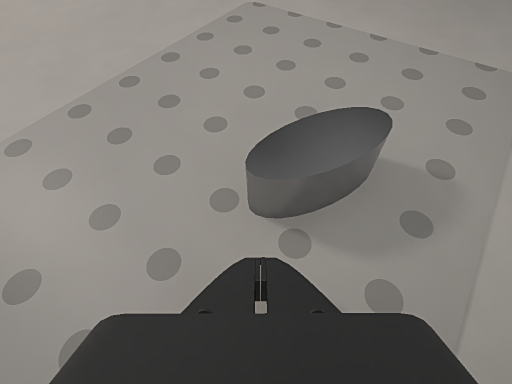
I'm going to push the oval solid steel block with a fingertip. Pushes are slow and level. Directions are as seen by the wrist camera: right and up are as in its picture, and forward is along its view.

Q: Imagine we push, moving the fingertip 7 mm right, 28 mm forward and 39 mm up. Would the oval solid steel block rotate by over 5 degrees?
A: Yes

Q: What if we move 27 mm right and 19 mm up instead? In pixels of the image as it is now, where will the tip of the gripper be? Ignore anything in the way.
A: [314, 229]

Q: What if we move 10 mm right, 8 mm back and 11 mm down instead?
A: [282, 294]
